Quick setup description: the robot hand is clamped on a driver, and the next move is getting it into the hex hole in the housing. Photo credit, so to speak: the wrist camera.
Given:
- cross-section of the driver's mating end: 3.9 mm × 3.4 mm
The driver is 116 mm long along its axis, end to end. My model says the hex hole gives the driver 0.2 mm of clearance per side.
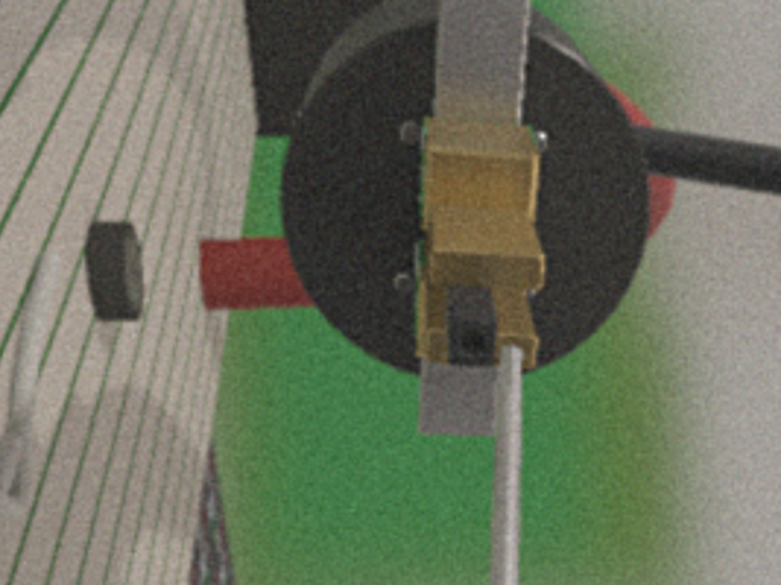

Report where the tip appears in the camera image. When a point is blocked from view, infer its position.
(510, 352)
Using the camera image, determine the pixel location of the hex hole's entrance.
(472, 344)
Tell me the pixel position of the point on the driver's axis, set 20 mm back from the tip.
(507, 439)
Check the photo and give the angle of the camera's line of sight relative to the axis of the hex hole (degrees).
21°
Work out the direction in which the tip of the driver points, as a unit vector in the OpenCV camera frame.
[-0.03, -0.74, 0.67]
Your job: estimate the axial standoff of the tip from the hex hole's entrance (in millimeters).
3.4 mm
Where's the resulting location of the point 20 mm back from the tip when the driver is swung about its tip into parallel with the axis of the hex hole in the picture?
(519, 402)
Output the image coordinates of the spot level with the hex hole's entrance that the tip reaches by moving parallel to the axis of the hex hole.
(508, 345)
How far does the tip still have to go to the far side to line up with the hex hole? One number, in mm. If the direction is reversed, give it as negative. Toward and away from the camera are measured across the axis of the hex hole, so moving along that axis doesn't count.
-1.2
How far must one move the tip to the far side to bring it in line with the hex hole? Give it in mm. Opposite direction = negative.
-1.2
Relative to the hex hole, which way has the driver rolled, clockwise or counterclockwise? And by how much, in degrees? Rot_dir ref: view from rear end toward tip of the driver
Unclear from this view: somewhere between 12° clockwise and 19° counterclockwise. A closer look or another angle would help.
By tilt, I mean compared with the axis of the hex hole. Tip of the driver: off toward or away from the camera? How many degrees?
Toward, 20°
